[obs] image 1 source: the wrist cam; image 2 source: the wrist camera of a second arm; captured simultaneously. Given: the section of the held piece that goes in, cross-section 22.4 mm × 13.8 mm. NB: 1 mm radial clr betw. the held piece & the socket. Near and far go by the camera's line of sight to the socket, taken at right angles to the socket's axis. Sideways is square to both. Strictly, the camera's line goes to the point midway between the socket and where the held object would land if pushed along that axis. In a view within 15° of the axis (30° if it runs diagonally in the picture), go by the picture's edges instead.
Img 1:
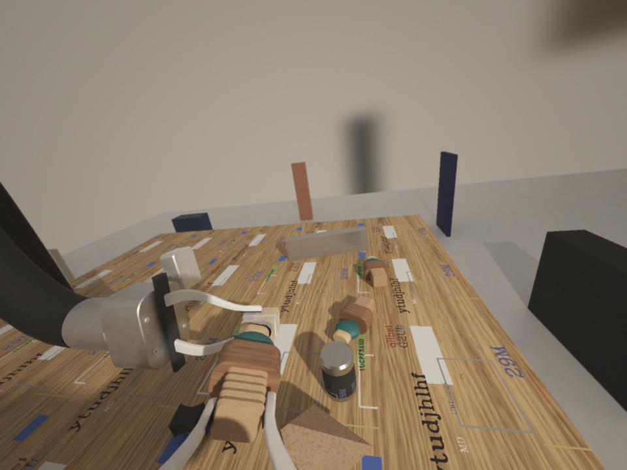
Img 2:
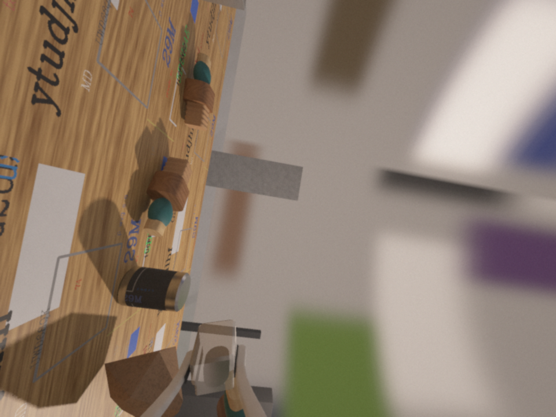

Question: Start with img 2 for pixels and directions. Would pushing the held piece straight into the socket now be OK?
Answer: Not yet. Tilt the held piece's tail end 2 deg left and 6 deg to the near side, pivoting on its leading end. Turn it 16 deg counterclockwise, as seen from its tail end. Move the held piece 11.7 mm left and 1.3 mm to the near side. Then guide it straight in.

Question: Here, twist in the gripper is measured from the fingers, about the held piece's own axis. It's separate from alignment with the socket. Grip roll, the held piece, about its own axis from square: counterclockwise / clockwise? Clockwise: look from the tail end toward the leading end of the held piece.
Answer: clockwise
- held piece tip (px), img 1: [256, 332]
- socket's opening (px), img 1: [258, 332]
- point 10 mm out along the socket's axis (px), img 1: [255, 338]
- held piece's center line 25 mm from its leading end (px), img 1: [252, 351]
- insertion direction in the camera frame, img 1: [-0.01, -0.20, 0.98]
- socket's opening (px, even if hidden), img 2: [217, 369]
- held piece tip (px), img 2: [236, 383]
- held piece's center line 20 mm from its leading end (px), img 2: [238, 403]
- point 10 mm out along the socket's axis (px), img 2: [218, 382]
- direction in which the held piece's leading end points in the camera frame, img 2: [-0.02, -0.96, -0.28]
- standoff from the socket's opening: 16.9 mm
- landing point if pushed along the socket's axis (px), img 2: [234, 363]
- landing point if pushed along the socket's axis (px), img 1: [260, 320]

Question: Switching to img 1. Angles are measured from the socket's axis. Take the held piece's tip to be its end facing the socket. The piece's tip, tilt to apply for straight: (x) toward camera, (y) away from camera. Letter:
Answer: x

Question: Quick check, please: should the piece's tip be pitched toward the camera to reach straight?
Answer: Yes
